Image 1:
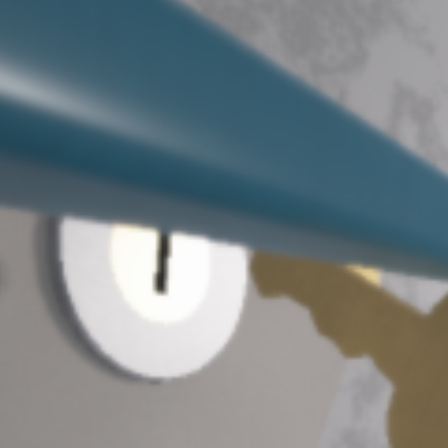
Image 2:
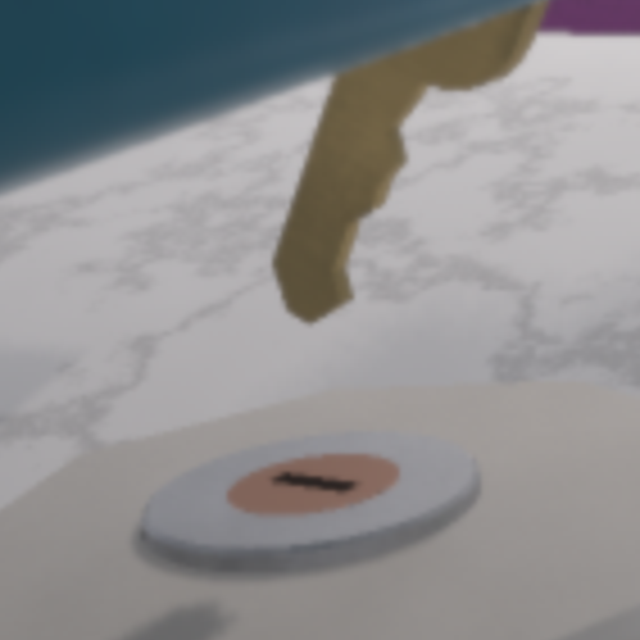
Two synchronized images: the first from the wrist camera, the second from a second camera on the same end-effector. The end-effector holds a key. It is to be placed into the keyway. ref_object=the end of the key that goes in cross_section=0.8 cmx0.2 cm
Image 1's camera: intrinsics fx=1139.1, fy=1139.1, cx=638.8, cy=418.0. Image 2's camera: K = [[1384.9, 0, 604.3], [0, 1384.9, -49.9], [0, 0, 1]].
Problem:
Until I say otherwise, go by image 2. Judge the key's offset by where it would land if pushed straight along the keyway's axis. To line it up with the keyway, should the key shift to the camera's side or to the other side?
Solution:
the other side

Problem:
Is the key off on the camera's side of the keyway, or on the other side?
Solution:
the camera's side

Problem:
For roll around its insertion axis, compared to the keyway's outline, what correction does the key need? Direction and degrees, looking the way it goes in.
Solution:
Clockwise 6°

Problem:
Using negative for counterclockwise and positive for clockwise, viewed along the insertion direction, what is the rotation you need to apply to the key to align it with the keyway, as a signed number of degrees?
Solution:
+6°

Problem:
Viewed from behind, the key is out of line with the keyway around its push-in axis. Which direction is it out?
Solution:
Counterclockwise

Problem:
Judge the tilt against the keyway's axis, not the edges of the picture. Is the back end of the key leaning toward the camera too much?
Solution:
Yes

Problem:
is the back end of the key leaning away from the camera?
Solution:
no

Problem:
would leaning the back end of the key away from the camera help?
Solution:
yes

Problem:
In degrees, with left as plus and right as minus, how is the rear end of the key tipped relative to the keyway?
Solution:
-20°

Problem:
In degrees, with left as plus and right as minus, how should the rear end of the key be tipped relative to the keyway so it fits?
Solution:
+20°
